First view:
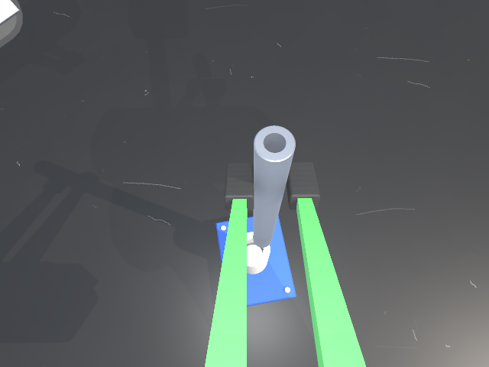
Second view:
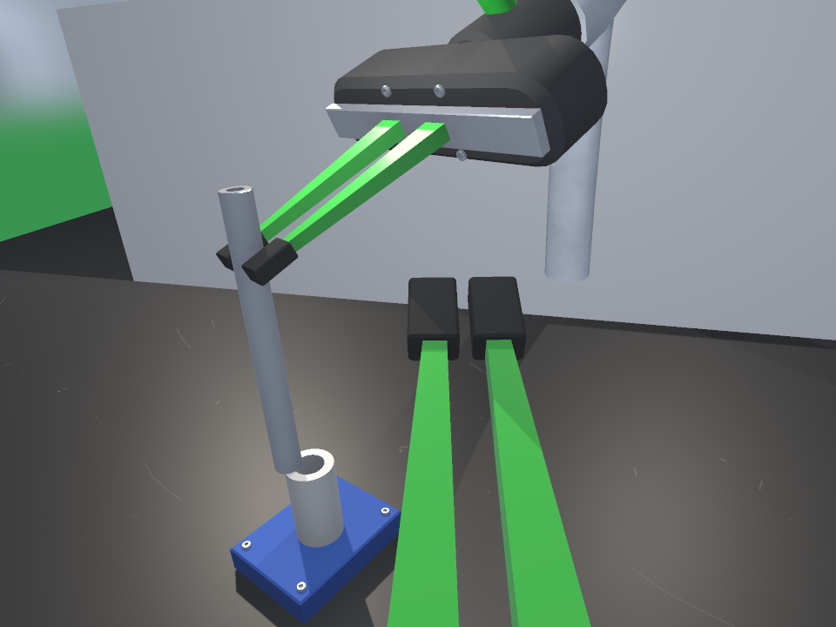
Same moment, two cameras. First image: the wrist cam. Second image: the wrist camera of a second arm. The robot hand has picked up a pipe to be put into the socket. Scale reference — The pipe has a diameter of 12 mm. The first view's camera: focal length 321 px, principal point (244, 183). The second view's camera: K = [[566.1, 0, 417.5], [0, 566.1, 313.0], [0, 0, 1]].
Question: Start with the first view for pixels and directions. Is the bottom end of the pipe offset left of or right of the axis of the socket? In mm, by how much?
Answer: right, 6.2 mm
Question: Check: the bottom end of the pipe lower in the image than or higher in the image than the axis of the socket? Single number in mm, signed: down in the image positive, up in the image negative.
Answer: -6.7
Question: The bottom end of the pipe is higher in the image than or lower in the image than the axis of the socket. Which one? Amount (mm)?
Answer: higher, 6.7 mm
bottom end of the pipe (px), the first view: (262, 238)
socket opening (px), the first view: (252, 248)
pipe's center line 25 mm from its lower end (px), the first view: (263, 228)
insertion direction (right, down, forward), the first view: [0.02, 0.38, 0.92]
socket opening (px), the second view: (309, 464)
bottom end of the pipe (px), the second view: (288, 464)
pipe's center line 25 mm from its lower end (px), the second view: (279, 417)
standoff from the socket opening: 0.2 mm
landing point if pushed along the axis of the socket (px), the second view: (288, 465)
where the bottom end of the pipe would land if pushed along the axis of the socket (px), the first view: (262, 238)
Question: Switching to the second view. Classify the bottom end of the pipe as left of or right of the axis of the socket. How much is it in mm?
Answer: left, 8.7 mm
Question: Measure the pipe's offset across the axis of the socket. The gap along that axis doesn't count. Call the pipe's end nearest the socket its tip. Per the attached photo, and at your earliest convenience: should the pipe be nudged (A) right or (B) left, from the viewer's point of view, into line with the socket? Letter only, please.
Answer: A
